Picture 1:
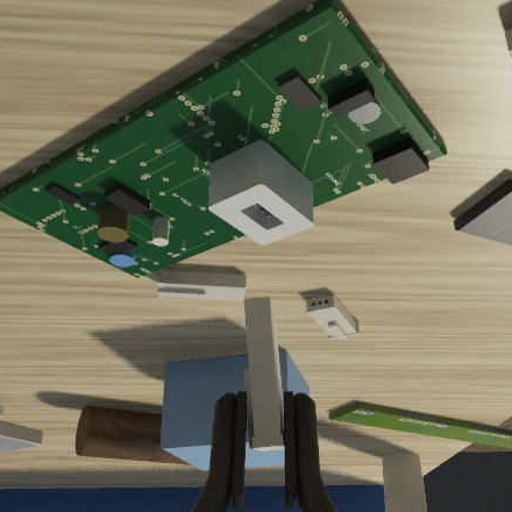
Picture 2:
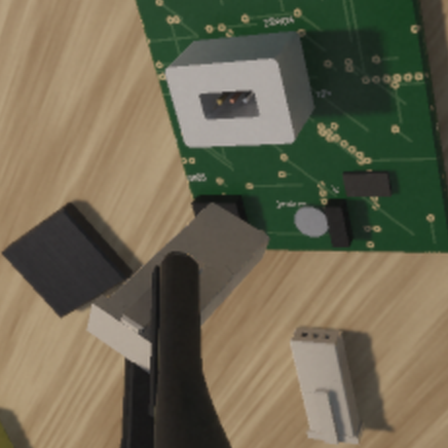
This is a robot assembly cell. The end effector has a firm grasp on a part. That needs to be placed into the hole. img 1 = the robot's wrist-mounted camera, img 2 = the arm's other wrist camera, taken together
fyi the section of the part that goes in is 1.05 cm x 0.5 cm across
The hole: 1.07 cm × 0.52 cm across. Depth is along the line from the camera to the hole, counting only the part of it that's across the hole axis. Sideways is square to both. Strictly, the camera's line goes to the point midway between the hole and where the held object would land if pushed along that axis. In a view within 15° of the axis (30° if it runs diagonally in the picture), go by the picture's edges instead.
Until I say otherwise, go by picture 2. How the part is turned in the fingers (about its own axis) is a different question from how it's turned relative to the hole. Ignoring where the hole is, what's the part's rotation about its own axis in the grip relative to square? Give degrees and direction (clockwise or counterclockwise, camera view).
6° counterclockwise
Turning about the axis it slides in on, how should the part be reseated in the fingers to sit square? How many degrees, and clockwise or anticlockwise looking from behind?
6 degrees clockwise
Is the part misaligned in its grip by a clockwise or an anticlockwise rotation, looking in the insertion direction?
Anticlockwise
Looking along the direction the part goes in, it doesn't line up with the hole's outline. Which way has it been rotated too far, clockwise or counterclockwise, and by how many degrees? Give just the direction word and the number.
clockwise 30
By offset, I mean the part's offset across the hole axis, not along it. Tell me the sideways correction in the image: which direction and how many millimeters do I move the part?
Left, 12.8 mm
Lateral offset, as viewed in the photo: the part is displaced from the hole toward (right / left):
Right
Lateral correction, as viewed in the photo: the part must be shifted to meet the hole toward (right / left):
Left
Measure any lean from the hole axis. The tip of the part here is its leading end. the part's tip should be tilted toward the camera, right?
no
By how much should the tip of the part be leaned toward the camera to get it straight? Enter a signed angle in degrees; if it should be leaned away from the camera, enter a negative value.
-5°
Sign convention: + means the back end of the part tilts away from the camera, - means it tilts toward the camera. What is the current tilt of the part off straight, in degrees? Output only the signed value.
+5
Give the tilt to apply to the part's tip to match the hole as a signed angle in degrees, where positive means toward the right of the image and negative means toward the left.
-8°
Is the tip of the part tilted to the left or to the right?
The tip is tilted to the right.
